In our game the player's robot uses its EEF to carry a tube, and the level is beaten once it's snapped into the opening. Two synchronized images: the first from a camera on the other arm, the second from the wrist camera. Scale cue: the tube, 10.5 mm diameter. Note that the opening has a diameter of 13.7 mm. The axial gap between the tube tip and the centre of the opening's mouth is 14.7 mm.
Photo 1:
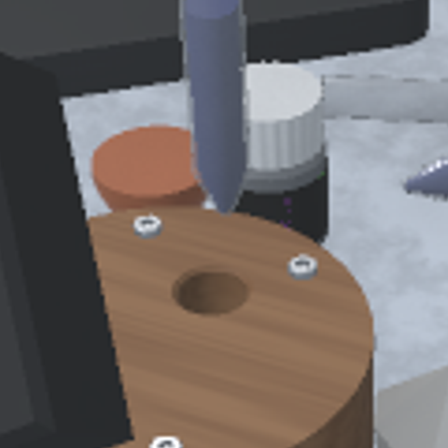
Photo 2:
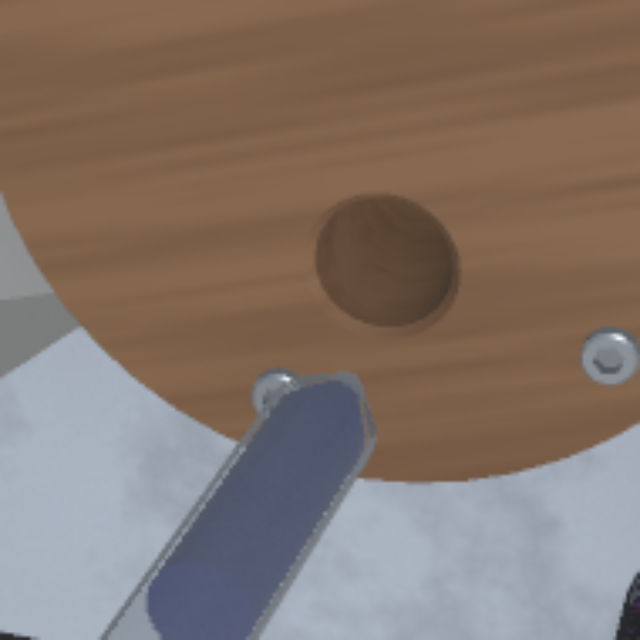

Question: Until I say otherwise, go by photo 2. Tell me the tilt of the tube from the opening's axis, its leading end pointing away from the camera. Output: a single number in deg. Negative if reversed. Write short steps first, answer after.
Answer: If it were straight, the tube would be seen about 31° from end-on
It's seen about 29° from end-on
Its back end leans 31 - 29 = 2° toward the camera, so its leading end points away from the camera
Answer: +2

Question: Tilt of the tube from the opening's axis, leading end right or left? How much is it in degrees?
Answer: 4 degrees right

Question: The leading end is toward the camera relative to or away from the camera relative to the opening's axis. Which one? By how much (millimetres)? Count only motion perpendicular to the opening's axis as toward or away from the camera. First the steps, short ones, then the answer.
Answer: Photo 2: leading end at (348, 385), opening at (381, 267)
Photo 1: leading end at (224, 212), opening at (212, 289)
Let g be the gap along the axis, d the offset away from photo 2's camera, and s the offset to the right in photo 2
s ≈ 1.8 mm
In photo 2 it looks 11.1 mm out along the axis: 0.47 g + 0.88 d - 0.01 s = 11.1
In photo 1 it looks 13.9 mm out along the axis: 0.79 g + 0.25 d + 0.55 s = 13.9
Solving: g = 14.9 mm, d = 4.7 mm
Answer: 4.7 mm away

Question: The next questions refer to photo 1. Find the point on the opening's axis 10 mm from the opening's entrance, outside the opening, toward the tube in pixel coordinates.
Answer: (208, 246)

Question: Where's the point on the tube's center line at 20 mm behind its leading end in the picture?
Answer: (218, 122)

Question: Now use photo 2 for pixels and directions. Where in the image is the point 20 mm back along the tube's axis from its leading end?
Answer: (285, 480)

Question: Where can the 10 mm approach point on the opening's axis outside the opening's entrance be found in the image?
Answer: (359, 314)

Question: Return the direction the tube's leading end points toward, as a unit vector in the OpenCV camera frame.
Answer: [0.34, -0.52, 0.79]

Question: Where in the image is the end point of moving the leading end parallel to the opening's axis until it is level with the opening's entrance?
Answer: (380, 314)

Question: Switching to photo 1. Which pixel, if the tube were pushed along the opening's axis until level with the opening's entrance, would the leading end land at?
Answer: (229, 276)

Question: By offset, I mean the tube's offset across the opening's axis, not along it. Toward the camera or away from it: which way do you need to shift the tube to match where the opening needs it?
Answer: Toward
